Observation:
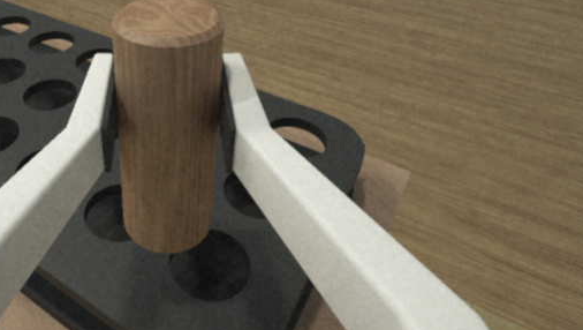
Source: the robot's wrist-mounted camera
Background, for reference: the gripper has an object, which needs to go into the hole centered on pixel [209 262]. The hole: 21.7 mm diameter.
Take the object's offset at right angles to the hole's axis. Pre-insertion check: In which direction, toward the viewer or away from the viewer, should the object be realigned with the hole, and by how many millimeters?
Away from the viewer, 2 mm

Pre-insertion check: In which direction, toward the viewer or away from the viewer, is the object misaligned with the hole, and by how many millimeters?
Toward the viewer, 2 mm

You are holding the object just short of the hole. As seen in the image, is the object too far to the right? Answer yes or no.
No

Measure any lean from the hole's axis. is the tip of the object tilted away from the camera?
no

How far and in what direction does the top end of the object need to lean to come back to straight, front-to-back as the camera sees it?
2° toward the camera
